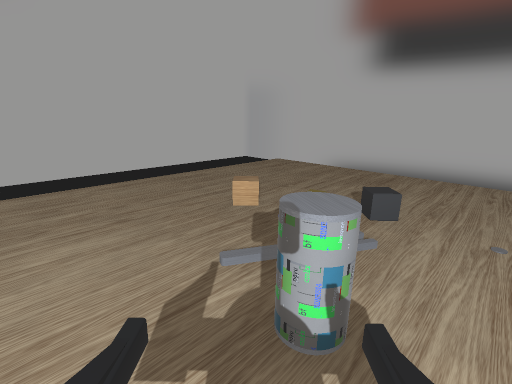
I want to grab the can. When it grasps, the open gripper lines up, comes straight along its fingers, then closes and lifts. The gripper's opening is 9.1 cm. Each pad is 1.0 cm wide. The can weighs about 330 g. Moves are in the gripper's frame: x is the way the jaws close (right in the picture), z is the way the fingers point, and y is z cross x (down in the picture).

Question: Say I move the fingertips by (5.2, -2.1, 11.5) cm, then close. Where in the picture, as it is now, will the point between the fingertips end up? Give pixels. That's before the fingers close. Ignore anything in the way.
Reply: (323, 205)

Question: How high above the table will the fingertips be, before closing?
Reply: 12.2 cm

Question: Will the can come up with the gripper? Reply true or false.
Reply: true

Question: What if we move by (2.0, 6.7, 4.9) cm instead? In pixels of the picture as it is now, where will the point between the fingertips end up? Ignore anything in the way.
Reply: (284, 363)

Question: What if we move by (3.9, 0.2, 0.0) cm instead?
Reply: (346, 338)

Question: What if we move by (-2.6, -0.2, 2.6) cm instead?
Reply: (205, 291)

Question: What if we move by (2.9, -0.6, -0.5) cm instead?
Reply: (328, 332)

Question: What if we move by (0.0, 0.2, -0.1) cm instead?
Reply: (254, 338)

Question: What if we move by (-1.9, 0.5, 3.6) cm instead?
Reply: (221, 290)

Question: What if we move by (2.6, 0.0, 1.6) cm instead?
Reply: (310, 309)

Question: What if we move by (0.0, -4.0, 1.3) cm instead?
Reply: (257, 232)
